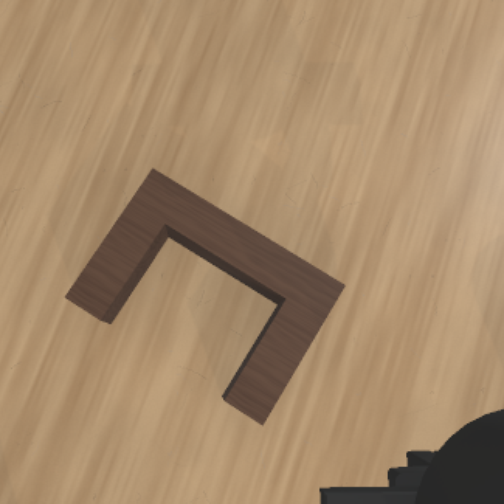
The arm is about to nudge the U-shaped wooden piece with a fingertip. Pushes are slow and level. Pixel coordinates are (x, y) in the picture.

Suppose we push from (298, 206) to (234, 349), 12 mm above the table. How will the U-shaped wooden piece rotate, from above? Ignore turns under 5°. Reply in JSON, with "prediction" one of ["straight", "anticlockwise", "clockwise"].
{"prediction": "clockwise"}
